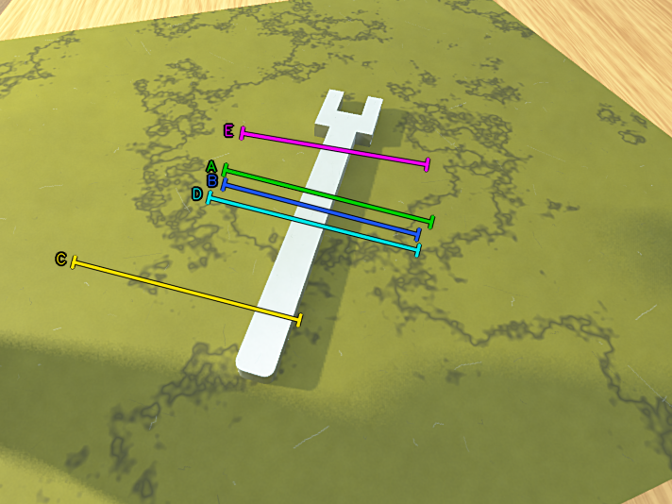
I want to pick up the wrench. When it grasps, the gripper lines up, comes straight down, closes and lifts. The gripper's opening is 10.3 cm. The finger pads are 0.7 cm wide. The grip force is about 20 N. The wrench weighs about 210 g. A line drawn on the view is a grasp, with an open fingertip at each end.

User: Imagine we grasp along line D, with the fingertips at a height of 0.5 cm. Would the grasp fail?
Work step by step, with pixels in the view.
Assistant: Open fingertips: (209, 197) and (418, 250)
Way in: clear.
The fingers overlap it by 0.3 cm from their tips.
Width at the pads: 1.4 cm
Once gripped, the pads press on it head-on.
Weight: about 210 g
Center of mass: (320, 193), 2.1 cm horizontally from the middle of where it's gripped
The pads can hold that.
Answer: No.
